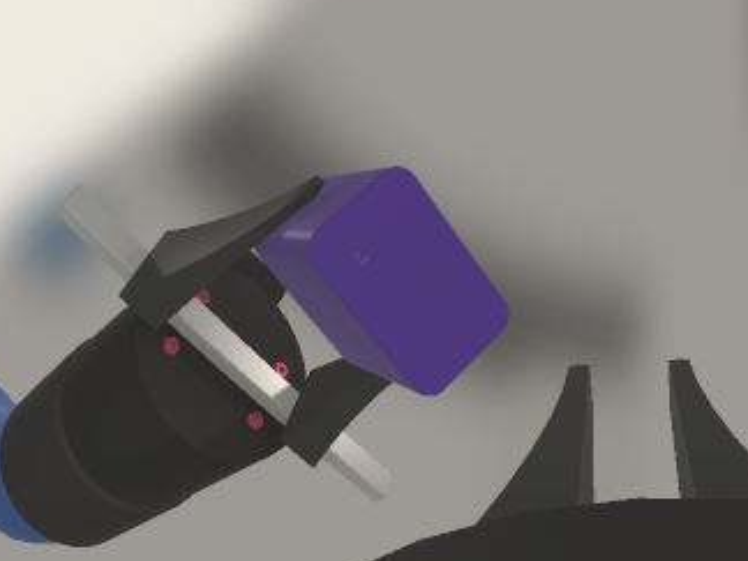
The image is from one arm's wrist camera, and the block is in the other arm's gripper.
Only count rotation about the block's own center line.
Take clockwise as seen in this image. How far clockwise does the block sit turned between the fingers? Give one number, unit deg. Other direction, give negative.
6
